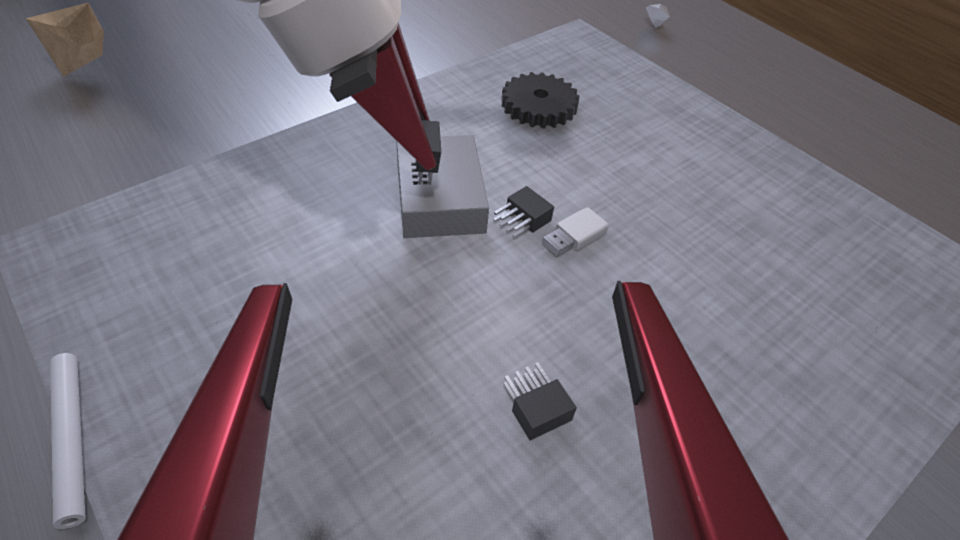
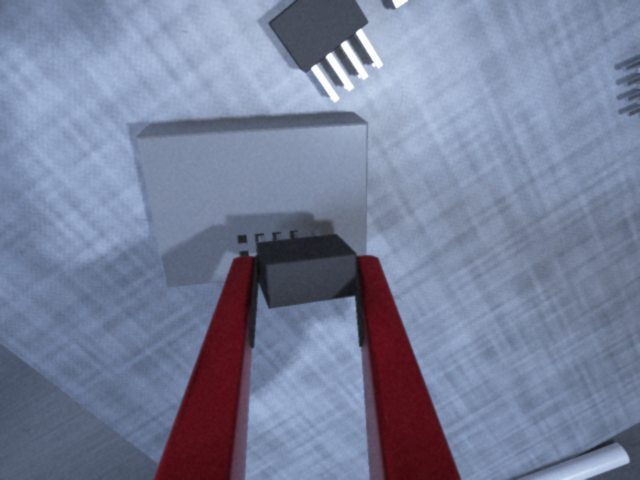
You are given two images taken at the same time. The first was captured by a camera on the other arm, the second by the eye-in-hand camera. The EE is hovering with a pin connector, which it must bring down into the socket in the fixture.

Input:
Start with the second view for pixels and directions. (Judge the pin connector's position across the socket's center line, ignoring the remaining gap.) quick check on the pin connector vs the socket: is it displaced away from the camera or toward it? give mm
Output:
toward the camera, 2 mm
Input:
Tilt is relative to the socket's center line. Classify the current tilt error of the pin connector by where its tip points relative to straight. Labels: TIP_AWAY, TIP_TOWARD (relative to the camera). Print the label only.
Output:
TIP_AWAY
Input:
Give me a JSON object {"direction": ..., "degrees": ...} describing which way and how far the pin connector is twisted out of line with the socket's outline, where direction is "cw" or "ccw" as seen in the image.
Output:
{"direction": "cw", "degrees": 2}
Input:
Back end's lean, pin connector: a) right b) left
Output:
a
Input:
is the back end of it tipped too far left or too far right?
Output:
right
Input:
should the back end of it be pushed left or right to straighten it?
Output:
left
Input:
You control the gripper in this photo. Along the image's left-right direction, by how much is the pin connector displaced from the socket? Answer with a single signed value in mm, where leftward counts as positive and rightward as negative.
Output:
-5 mm
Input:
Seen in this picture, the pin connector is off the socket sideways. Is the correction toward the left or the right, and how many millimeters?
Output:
Toward the left, 5 mm
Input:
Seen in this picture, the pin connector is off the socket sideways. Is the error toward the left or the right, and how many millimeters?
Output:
Toward the right, 5 mm
